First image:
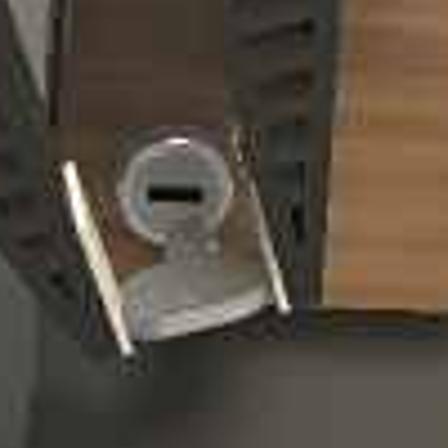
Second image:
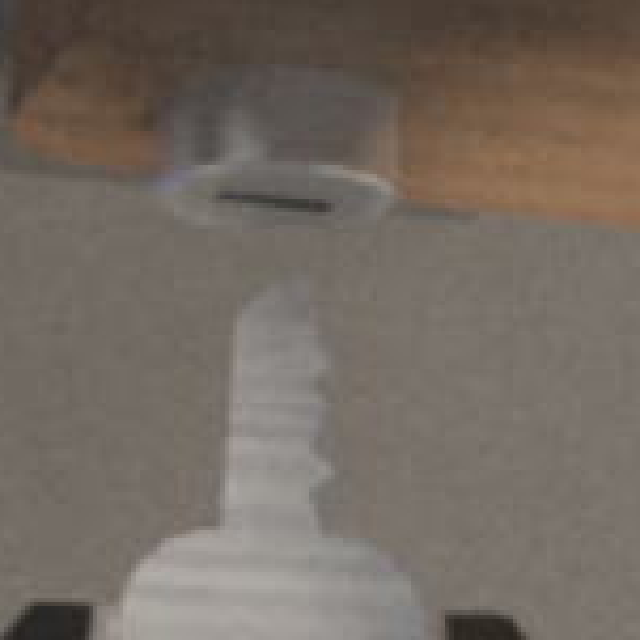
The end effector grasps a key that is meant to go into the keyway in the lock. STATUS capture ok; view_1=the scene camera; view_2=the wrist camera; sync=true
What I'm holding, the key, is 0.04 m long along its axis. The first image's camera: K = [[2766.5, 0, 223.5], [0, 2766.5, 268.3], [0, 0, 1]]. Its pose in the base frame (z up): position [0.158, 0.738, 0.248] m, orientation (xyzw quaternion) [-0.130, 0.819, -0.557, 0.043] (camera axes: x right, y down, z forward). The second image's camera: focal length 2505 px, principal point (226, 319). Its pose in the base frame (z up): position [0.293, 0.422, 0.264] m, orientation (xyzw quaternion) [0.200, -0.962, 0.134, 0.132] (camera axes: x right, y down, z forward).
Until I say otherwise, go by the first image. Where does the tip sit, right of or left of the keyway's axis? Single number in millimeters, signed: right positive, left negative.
1.7
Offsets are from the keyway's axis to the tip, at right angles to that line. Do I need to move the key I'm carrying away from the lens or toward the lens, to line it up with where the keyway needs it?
I need to move it toward the lens.
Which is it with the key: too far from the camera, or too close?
Too far from the camera, 2.7 mm.
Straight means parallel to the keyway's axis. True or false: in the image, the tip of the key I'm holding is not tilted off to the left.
True
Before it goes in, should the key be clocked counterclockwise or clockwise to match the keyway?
clockwise
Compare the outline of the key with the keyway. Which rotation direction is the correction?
Clockwise
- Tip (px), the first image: (192, 221)
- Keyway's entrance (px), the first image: (175, 194)
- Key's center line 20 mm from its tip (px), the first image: (194, 268)
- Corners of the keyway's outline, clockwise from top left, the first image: (147, 185), (204, 187), (202, 203), (146, 201)
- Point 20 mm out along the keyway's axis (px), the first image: (184, 243)
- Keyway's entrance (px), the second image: (275, 201)
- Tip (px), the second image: (294, 283)
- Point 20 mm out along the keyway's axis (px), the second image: (268, 478)
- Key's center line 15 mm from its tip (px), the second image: (280, 488)
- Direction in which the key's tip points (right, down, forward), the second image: [0.07, -0.96, 0.26]
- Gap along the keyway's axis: 5.4 mm
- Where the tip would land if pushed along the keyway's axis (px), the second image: (295, 212)
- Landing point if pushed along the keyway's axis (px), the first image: (189, 208)
